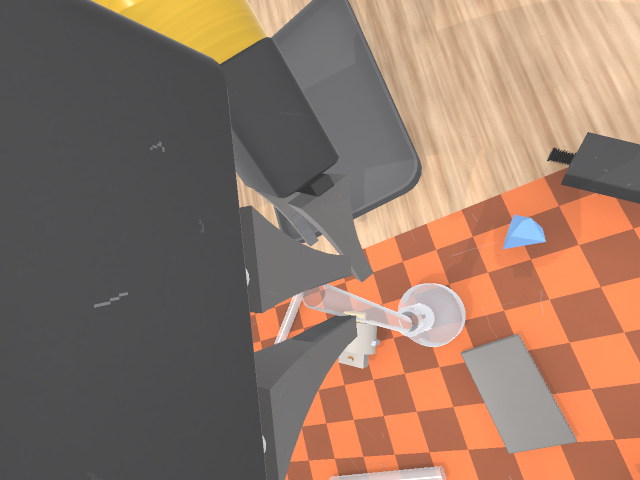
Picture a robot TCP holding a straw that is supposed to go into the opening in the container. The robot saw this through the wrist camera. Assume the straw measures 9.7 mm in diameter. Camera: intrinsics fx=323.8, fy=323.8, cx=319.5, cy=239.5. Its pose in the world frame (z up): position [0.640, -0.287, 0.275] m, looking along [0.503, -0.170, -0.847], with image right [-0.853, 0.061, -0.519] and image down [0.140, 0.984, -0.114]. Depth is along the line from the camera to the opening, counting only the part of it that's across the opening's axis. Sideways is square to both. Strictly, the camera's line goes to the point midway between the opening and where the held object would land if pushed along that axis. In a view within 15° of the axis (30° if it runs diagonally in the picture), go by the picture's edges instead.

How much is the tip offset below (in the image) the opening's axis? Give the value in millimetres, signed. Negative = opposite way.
0.4

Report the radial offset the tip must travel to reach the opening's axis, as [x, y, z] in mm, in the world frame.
[0.9, -0.2, 0.0]

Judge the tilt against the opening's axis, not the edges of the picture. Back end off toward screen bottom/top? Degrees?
Toward screen top, 11°

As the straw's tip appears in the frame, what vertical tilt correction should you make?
Tip tilted up

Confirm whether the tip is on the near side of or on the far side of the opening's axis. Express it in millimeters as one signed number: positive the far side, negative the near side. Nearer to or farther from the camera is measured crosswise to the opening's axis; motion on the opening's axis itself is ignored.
-0.8

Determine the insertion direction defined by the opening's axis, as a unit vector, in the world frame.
[0.00, 0.00, -1.00]
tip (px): (404, 324)
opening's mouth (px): (408, 321)
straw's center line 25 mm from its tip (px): (389, 319)
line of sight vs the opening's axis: 17°
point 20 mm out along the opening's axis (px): (398, 325)
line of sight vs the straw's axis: 17°
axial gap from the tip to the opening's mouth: 12.1 mm
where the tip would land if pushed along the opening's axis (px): (409, 321)
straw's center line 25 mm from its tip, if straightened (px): (389, 329)
